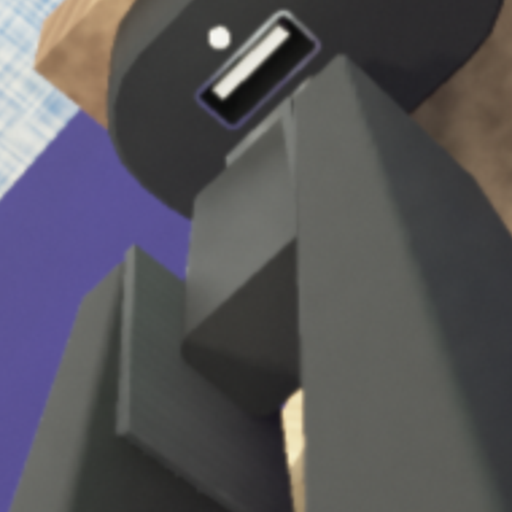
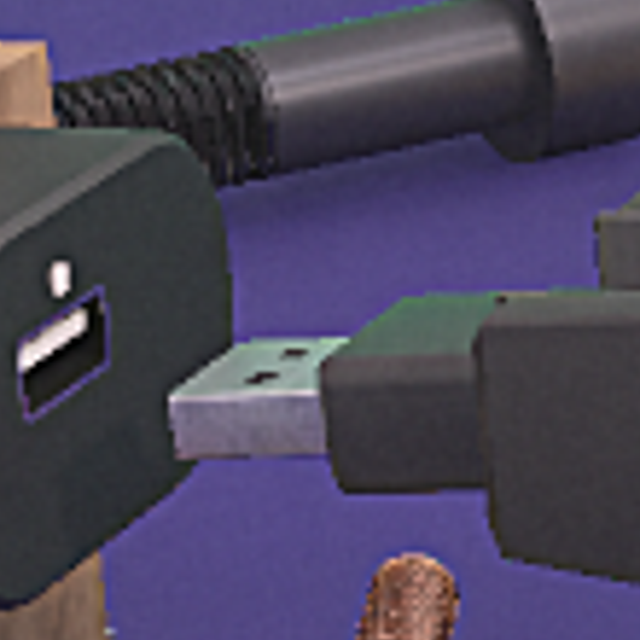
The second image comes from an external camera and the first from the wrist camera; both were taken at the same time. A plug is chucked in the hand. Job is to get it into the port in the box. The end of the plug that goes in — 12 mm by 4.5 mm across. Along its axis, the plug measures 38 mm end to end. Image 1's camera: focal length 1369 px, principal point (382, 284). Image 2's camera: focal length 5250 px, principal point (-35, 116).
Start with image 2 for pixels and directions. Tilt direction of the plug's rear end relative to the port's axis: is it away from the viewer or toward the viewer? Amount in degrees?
toward, 2°
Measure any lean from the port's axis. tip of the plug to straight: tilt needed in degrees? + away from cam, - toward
-2°
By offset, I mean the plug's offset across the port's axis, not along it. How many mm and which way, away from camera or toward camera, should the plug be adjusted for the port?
1.0 mm toward the camera.
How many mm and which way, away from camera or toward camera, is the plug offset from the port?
1.0 mm away from the camera.
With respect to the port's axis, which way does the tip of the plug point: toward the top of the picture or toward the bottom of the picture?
down
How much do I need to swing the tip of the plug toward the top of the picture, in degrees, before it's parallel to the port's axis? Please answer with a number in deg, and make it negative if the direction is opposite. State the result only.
5
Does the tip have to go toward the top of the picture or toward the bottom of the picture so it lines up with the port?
up
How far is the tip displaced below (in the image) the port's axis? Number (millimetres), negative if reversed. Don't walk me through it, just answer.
2.6
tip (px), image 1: (285, 130)
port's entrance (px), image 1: (257, 71)
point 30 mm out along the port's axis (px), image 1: (278, 207)
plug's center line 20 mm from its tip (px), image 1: (288, 216)
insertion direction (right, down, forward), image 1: [-0.14, -0.51, 0.85]
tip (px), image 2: (207, 400)
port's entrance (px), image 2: (64, 353)
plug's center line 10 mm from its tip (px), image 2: (342, 395)
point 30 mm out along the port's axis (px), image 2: (474, 375)
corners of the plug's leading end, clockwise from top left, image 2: (163, 397), (239, 341), (250, 403), (175, 461)
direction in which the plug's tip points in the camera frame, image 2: [-0.87, 0.06, 0.49]
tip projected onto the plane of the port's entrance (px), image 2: (69, 392)
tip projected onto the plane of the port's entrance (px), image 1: (277, 88)
